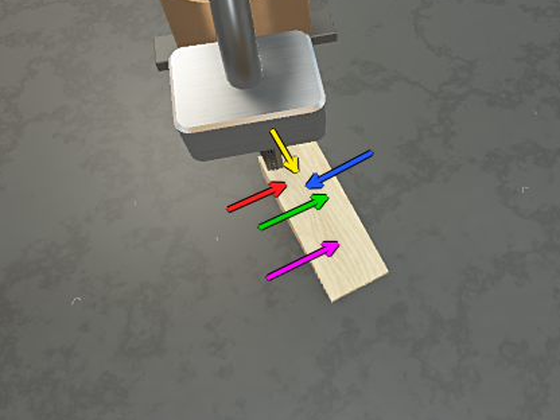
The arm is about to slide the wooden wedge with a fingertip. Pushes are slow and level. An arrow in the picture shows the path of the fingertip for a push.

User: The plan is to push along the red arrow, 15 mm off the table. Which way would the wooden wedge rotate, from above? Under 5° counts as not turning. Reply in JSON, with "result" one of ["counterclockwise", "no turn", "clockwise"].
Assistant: {"result": "clockwise"}
